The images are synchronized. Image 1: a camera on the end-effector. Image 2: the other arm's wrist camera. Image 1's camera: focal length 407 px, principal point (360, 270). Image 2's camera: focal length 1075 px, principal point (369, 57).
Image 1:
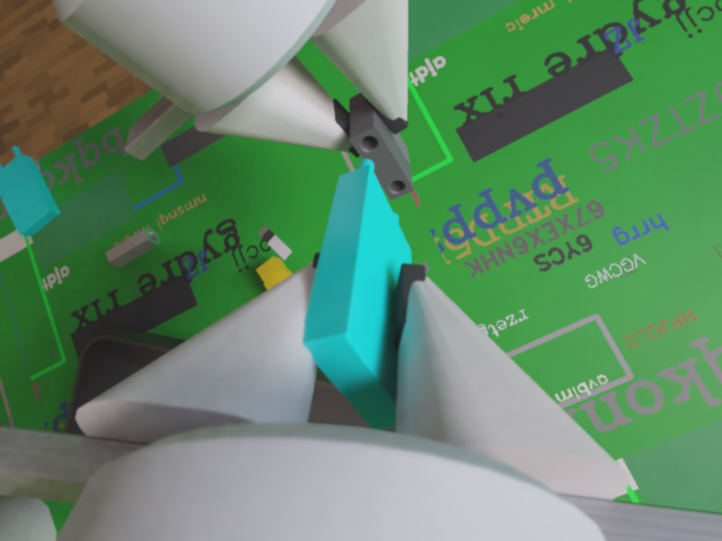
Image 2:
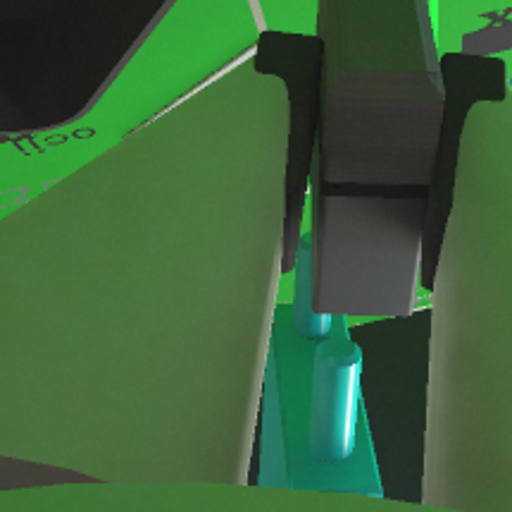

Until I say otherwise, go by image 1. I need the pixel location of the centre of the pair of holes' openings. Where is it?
(383, 166)
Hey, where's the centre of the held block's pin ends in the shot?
(379, 192)
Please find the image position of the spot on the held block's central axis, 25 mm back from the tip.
(374, 244)
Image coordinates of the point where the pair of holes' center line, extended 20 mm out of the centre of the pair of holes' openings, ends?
(388, 211)
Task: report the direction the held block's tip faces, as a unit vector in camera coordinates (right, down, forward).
[0.08, -0.67, 0.73]
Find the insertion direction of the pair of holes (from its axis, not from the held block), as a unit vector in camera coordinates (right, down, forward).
[-0.02, -0.79, 0.61]
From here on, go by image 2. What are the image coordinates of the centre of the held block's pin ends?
(327, 287)
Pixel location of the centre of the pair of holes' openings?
(355, 205)
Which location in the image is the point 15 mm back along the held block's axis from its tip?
(317, 408)
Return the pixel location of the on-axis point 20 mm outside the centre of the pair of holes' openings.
(341, 350)
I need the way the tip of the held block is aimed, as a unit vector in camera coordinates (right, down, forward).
[0.08, -0.93, -0.36]
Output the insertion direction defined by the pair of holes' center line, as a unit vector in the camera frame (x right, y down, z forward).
[0.08, -0.84, -0.54]
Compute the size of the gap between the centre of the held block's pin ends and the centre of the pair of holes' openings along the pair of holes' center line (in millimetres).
11
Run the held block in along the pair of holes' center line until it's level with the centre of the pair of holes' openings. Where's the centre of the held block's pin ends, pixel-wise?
(334, 205)
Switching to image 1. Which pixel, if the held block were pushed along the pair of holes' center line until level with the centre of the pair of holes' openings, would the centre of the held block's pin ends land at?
(377, 169)
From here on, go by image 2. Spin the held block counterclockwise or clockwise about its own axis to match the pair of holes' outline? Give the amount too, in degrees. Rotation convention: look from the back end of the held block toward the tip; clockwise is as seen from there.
5° counterclockwise
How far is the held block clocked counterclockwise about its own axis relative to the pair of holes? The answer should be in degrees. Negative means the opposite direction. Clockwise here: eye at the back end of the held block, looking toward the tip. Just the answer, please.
-5
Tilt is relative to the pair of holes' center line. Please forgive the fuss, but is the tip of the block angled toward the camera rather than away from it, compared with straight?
No
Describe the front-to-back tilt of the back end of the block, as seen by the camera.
Leaning toward the camera
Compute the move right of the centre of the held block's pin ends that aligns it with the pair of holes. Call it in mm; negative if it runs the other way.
2
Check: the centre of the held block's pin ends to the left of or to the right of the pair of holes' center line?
Left
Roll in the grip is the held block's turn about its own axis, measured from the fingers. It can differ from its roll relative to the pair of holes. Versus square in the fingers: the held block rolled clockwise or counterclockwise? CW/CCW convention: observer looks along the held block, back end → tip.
Counterclockwise
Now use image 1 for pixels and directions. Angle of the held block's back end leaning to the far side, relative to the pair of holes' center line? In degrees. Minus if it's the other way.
-10
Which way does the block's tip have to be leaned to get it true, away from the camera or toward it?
Toward
